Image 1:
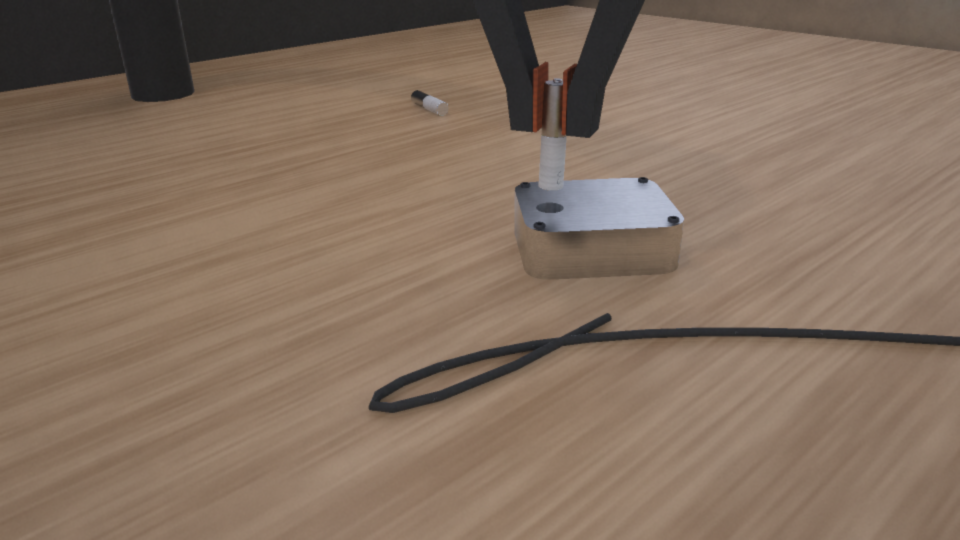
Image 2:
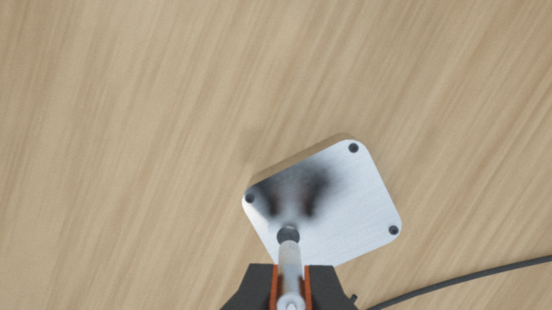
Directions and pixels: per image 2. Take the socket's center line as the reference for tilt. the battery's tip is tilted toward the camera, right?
no
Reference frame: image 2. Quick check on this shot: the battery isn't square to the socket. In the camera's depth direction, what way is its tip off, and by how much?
Away from the camera, 3°
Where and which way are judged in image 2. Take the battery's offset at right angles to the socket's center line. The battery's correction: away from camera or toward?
Toward the camera.
